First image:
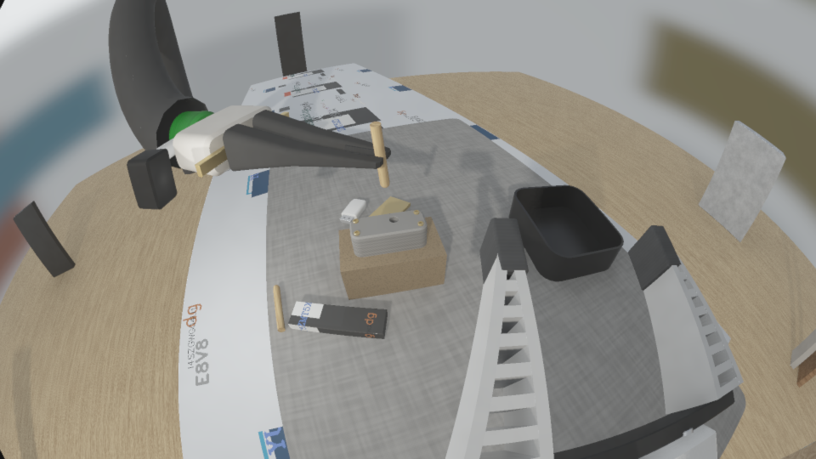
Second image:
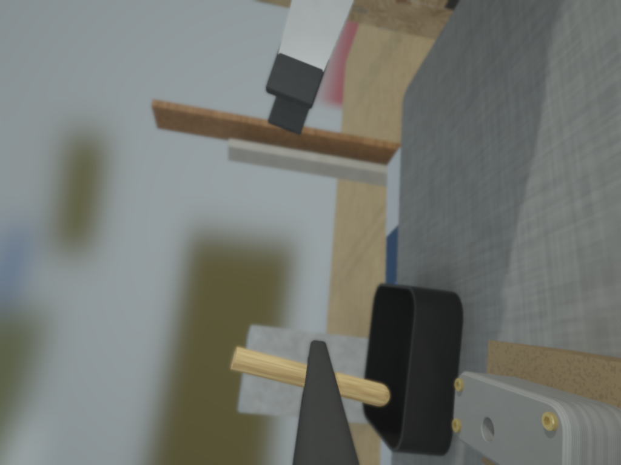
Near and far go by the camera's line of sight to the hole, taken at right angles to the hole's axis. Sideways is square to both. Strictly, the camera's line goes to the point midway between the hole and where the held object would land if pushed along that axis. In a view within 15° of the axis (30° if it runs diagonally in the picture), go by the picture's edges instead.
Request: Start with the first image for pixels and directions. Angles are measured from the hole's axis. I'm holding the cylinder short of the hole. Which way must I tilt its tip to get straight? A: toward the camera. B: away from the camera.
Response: A
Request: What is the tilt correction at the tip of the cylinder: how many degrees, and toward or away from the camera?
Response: 9° toward the camera
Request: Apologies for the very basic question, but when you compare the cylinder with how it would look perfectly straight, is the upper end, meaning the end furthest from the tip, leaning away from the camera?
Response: No
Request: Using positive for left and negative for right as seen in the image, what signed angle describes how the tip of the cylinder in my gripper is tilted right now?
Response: -3°
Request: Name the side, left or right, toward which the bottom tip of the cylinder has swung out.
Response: right
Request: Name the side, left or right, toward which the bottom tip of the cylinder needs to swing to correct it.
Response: left
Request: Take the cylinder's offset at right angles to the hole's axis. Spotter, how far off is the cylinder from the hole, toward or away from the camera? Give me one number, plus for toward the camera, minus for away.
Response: +8.7 mm
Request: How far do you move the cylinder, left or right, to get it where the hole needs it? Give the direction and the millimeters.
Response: 4.4 mm right
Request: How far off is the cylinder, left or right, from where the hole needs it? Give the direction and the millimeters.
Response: 4.4 mm left
